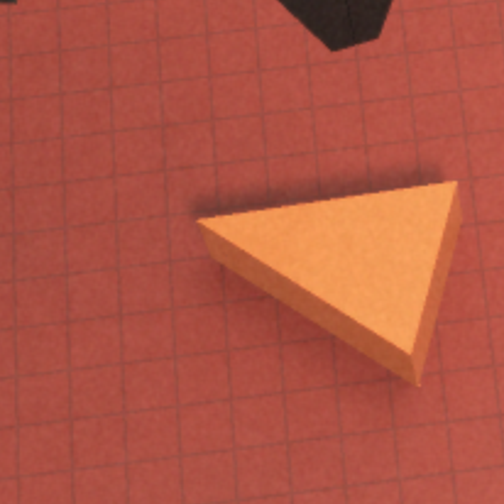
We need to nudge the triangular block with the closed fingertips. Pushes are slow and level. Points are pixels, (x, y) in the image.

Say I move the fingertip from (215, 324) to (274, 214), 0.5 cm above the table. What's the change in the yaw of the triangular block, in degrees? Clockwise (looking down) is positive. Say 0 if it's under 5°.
39
